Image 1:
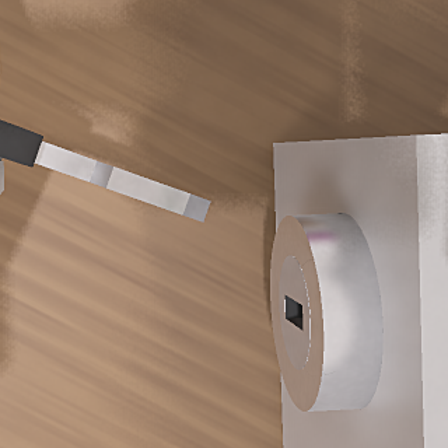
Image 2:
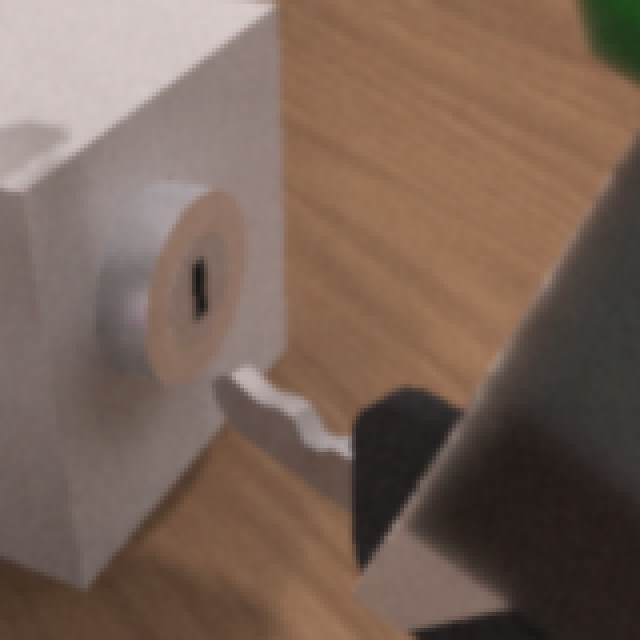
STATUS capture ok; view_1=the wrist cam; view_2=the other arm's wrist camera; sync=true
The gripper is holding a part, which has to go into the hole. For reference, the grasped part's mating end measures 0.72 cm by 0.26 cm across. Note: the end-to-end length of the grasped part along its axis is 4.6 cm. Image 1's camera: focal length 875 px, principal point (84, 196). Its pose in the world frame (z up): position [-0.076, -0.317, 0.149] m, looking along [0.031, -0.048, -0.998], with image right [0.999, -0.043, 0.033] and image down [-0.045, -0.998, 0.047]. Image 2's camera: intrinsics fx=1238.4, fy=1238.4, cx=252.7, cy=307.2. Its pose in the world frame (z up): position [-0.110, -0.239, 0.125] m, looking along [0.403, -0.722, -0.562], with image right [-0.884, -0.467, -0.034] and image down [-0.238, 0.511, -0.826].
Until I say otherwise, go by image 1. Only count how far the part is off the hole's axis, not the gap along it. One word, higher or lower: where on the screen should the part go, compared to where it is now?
lower

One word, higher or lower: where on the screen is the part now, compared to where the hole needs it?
higher

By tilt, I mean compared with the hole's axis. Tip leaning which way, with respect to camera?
Away from the camera.

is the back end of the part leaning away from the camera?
no

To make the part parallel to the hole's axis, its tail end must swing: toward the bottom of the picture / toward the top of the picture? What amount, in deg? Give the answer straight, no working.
22 degrees down

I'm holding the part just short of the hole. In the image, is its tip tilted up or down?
Down
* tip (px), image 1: (205, 211)
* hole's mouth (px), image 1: (294, 312)
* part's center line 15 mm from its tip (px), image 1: (84, 168)
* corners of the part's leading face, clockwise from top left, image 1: (207, 200), (210, 201), (203, 222), (199, 220)
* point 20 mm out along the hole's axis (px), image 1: (122, 320)
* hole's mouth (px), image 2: (199, 289)
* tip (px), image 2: (223, 384)
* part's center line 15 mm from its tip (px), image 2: (323, 452)
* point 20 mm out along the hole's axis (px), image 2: (364, 333)
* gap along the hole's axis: 10 mm
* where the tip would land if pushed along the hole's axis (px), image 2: (143, 360)
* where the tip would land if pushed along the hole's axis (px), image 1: (286, 207)
